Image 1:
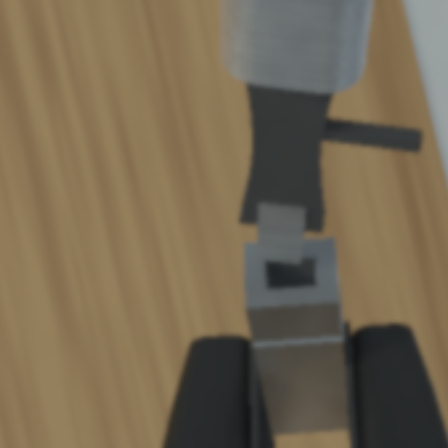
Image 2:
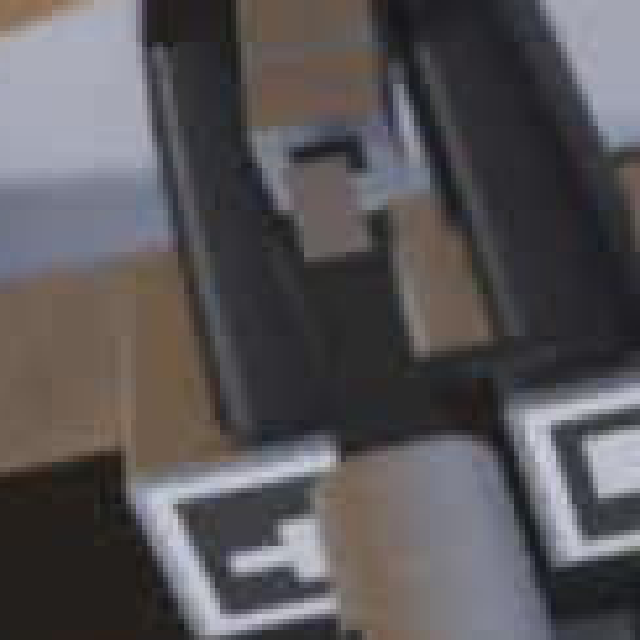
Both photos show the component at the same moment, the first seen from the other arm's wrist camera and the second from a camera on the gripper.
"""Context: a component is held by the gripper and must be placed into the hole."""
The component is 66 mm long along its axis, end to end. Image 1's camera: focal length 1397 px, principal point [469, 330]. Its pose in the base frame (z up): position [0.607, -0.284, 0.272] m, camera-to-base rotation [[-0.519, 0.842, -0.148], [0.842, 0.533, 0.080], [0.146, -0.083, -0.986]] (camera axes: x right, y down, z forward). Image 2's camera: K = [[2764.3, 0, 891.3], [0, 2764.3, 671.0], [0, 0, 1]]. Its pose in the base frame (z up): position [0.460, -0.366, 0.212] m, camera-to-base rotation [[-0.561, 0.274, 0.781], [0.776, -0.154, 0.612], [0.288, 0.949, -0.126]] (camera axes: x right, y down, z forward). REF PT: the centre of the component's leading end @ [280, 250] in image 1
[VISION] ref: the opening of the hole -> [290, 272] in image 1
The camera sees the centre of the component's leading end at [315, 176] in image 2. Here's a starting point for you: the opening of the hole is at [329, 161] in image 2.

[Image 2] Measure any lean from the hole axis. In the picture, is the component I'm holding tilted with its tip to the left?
Yes

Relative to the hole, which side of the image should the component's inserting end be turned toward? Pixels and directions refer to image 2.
Right

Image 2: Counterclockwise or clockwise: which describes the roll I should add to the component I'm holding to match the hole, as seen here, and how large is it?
Counterclockwise, 8°.

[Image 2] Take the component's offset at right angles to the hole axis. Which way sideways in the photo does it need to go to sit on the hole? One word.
right

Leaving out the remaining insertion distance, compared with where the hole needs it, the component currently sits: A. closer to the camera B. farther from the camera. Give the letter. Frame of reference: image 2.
A

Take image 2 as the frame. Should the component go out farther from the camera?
Yes

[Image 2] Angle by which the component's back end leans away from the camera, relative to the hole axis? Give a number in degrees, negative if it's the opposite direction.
-1
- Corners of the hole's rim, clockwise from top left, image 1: [265, 259], [314, 256], [316, 285], [265, 288]
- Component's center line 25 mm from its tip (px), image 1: [293, 40]
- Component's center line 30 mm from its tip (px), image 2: [432, 580]
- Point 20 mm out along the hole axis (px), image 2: [356, 428]
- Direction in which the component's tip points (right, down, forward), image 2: [-0.31, -0.78, 0.55]
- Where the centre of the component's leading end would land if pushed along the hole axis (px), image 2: [313, 151]
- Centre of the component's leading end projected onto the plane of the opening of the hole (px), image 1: [282, 263]

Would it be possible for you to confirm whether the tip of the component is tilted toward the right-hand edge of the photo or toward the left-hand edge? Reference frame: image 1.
It is tilted toward the left-hand edge.
